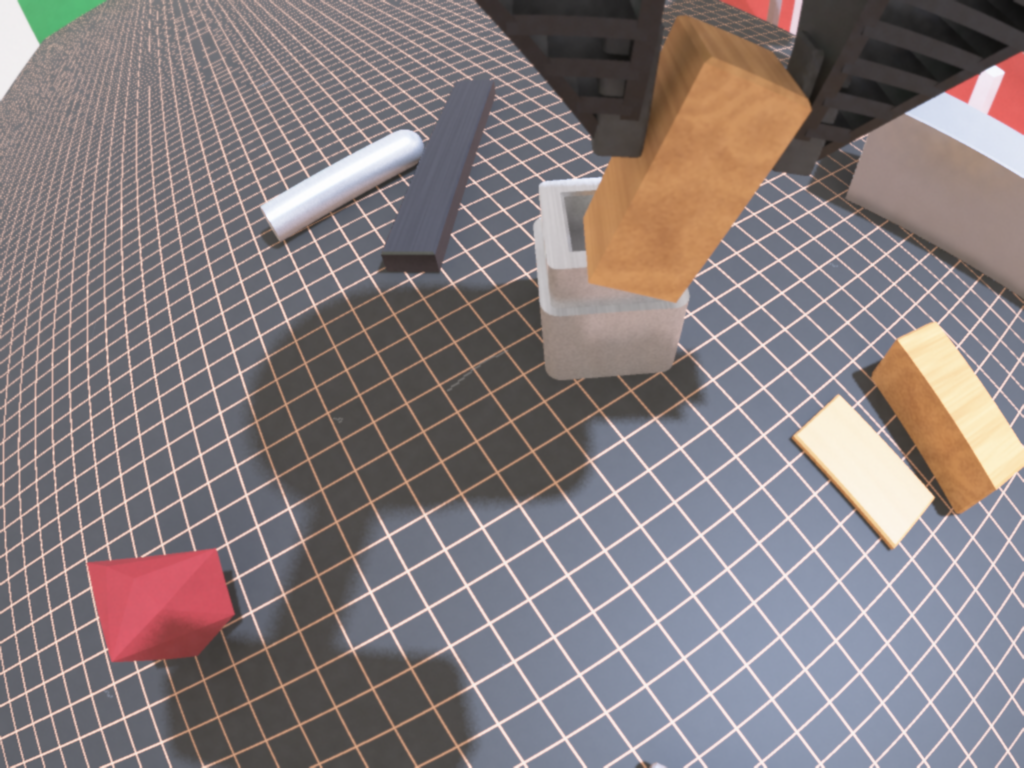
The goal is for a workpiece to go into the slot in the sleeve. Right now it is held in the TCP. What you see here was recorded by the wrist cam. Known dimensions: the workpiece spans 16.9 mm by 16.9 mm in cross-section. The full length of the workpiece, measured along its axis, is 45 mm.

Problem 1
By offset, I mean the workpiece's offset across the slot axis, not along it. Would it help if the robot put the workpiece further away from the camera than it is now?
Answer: Yes

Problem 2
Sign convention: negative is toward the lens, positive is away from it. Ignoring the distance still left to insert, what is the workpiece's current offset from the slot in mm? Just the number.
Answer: -18.0

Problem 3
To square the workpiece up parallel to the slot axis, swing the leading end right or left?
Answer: right

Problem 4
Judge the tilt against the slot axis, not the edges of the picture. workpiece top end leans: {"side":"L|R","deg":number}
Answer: {"side":"R","deg":19}

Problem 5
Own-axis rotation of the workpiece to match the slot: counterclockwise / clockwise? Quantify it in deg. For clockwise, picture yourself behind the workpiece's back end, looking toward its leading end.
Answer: counterclockwise, 4°

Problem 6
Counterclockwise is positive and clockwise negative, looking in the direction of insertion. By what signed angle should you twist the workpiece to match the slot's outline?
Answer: +4°

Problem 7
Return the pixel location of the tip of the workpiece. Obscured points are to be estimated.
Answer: (627, 261)

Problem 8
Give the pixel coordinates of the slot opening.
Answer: (609, 217)

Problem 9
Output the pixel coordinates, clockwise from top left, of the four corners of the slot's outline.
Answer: (563, 194), (642, 189), (659, 243), (572, 249)

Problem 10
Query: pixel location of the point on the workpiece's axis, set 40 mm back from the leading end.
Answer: (730, 80)

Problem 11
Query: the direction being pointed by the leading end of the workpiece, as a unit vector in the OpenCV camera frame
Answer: [-0.24, 0.51, 0.83]

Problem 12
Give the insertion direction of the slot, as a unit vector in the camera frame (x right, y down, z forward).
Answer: [0.09, 0.53, 0.84]

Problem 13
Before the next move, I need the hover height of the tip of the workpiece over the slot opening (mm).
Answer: 4.9 mm

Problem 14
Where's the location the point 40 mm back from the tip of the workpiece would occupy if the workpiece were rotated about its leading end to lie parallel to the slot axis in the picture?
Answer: (640, 63)

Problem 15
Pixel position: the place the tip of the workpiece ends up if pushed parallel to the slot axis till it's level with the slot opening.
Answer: (625, 279)
